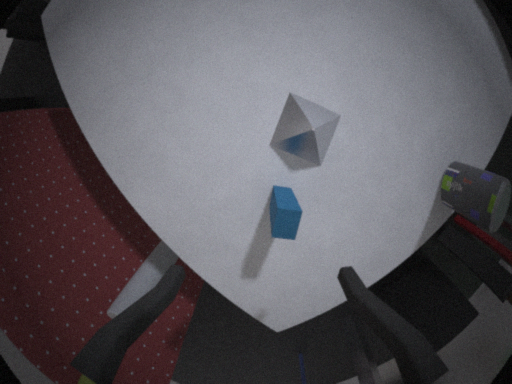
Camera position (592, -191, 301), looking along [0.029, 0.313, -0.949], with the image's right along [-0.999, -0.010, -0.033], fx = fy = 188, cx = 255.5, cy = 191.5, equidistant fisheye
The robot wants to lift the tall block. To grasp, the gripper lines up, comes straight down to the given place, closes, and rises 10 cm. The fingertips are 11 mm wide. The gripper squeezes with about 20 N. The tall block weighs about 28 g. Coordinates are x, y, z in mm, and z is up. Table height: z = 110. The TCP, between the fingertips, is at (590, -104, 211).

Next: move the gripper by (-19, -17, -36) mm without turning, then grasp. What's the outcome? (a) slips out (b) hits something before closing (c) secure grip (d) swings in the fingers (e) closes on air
e

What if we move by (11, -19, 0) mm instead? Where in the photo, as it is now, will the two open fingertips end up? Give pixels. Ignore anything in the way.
(164, 247) and (329, 252)

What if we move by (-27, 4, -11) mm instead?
(226, 270) and (363, 264)

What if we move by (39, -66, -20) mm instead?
(134, 170) and (287, 167)

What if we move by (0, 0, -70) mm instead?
(209, 225) and (315, 225)

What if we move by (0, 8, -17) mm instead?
(193, 266) and (329, 267)

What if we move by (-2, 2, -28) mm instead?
(198, 251) and (328, 252)

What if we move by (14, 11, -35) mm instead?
(185, 253) and (306, 257)
